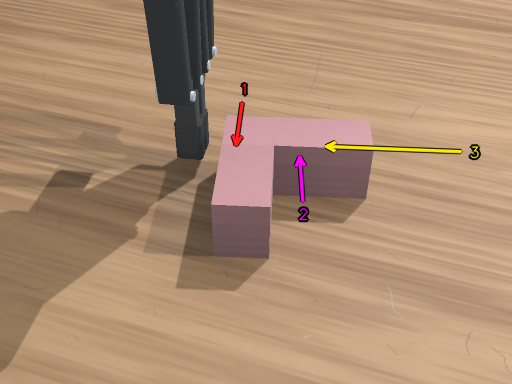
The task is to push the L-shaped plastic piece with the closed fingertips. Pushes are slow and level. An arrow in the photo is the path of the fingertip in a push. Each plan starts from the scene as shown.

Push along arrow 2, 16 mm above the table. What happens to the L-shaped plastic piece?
It slides, and turns counterclockwise by about 15° (seen from above).

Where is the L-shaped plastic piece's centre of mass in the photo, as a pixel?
[277, 172]

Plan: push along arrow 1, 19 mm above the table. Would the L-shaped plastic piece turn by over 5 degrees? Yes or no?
Yes
